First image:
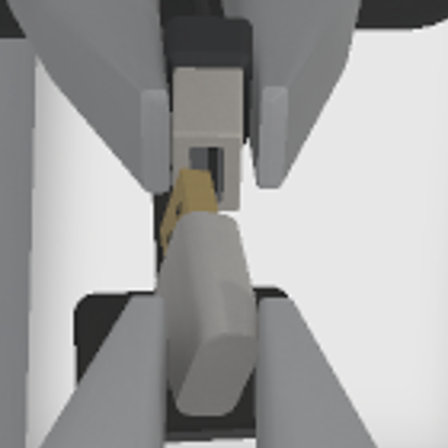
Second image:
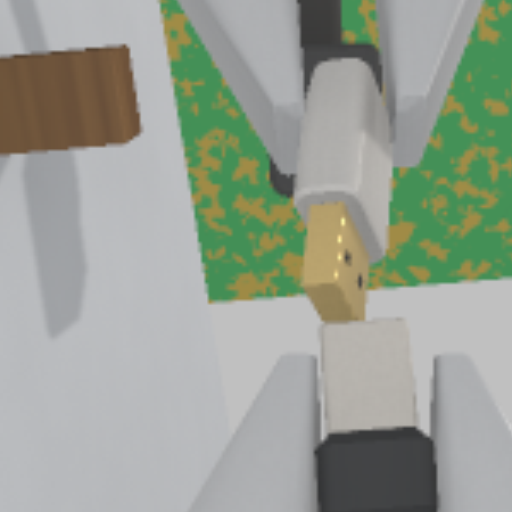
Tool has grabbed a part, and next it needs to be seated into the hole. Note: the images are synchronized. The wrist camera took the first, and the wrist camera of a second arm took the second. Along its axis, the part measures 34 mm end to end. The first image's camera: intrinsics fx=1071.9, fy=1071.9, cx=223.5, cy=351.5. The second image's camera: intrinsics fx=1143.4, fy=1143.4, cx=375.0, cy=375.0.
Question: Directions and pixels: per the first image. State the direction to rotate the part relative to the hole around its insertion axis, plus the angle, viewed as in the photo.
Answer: counterclockwise, 17.0°
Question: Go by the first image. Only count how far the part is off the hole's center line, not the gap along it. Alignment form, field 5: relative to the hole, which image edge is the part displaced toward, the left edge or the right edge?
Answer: Left edge
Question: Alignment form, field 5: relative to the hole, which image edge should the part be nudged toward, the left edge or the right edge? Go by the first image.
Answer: Right edge
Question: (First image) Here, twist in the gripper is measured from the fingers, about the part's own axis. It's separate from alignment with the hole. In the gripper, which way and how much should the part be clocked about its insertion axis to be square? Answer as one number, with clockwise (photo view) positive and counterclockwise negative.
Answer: -16.1°
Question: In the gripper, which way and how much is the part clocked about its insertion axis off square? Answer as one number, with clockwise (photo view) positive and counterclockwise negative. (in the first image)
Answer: 16.1°
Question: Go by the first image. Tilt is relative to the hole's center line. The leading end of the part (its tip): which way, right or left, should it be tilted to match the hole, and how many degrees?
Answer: Right, 8.4°
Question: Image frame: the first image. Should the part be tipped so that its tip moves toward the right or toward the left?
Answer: Its tip should move toward the right.
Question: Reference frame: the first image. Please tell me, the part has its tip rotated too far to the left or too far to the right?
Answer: Too far to the left.
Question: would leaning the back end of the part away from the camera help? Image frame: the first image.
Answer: yes
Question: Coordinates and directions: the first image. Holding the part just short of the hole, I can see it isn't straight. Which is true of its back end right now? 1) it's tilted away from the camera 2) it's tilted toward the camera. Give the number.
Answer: 2
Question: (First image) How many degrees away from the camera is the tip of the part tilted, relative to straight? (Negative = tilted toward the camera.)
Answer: 11.4°
